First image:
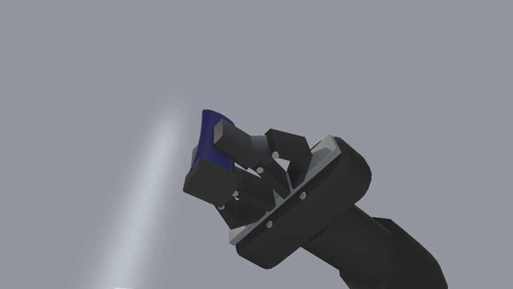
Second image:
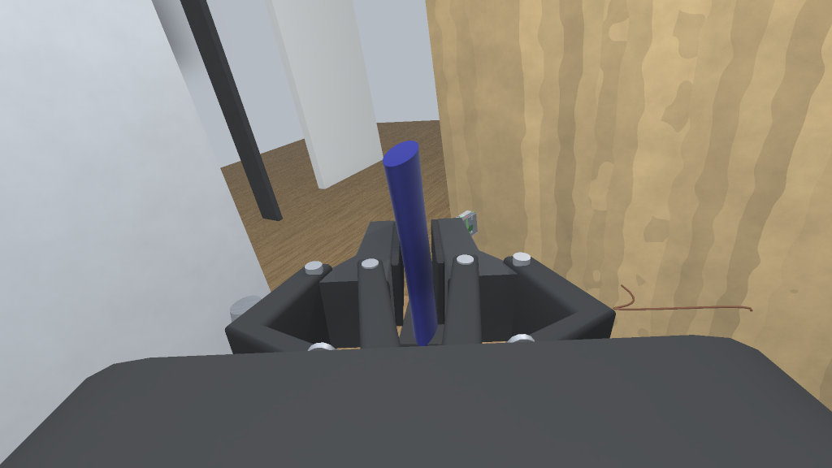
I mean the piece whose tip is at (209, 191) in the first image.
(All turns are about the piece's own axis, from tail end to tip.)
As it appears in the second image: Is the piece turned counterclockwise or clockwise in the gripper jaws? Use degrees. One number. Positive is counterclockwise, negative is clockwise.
-9.4
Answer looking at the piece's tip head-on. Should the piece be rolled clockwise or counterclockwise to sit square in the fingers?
Clockwise
